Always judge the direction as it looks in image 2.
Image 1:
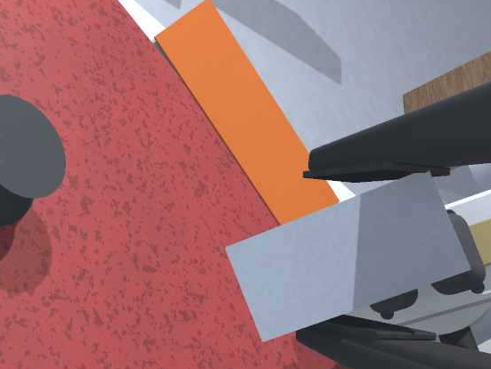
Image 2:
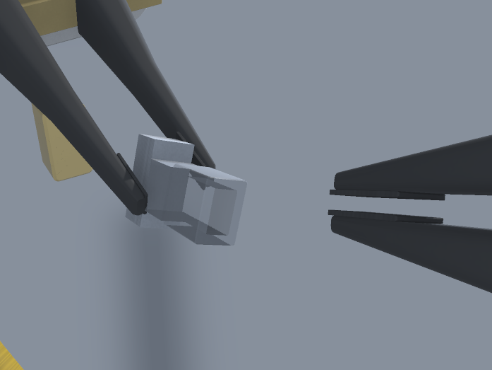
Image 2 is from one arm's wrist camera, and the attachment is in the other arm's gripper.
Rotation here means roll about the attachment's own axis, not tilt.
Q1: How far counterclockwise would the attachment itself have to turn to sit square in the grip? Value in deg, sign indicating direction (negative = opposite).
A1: 25.4
